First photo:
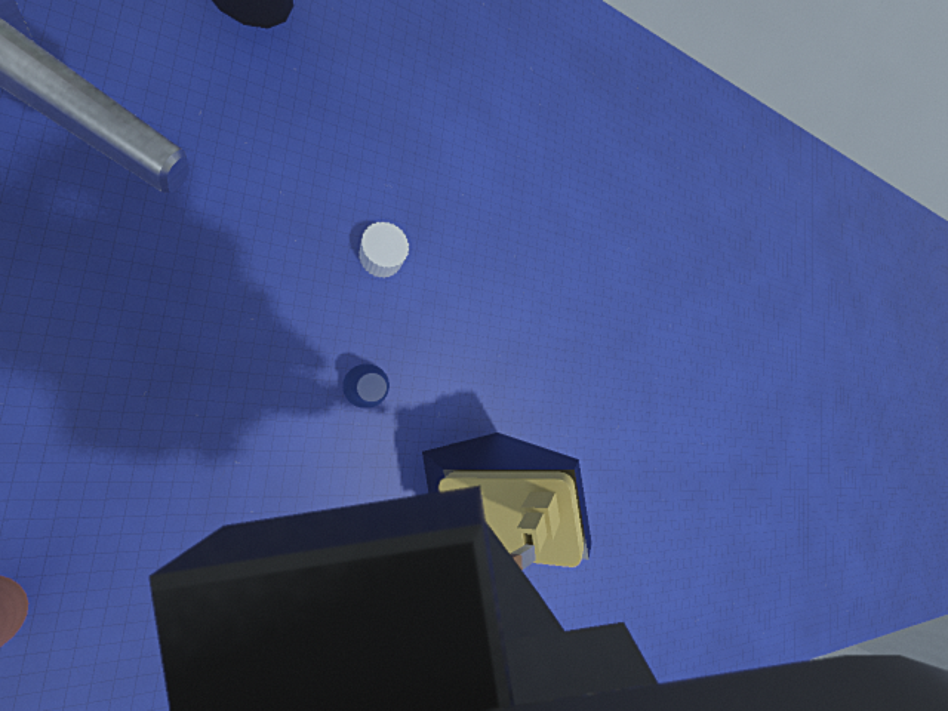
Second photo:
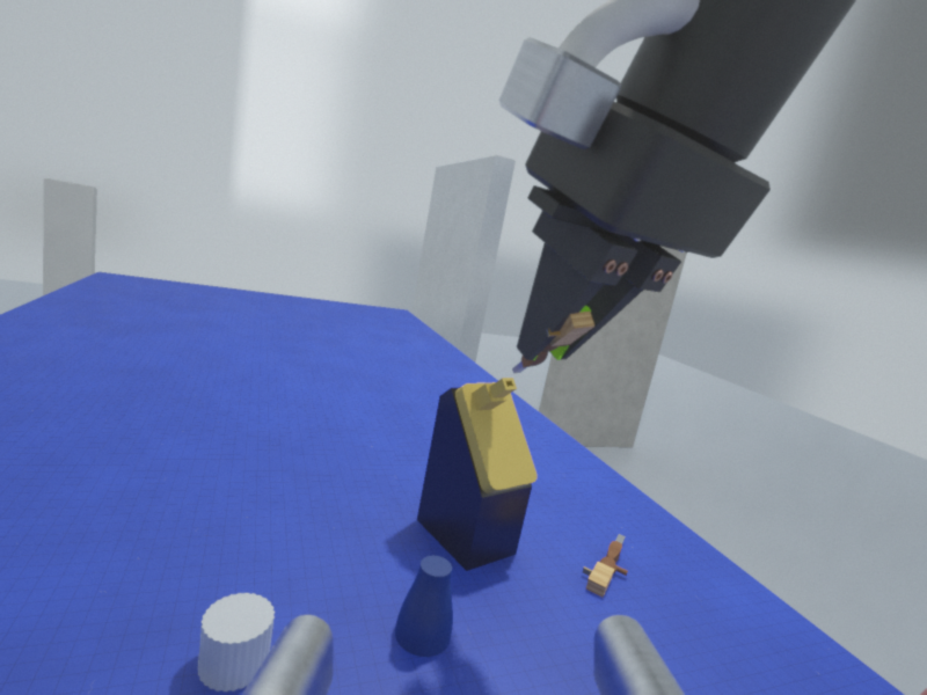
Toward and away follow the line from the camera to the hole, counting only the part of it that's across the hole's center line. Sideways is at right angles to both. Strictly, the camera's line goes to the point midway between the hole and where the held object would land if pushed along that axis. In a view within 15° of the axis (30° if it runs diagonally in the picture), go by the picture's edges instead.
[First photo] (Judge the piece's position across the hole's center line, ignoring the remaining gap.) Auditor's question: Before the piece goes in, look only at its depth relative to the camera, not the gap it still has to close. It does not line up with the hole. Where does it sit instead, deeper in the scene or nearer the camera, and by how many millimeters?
Nearer the camera, 3.2 mm

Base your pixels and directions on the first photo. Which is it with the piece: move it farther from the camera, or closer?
Move it farther from the camera, 3.2 mm.

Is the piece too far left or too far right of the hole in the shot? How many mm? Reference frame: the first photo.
Right, 2.6 mm

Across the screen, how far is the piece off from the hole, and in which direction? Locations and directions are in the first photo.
2.6 mm to the right

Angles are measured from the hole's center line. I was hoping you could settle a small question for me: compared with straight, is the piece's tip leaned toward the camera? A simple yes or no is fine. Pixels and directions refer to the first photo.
No

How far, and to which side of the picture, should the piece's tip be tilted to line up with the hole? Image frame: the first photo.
13.4° to the left

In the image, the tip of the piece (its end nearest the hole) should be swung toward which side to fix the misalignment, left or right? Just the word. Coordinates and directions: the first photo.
left

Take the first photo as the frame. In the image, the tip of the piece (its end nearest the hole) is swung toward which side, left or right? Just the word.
right
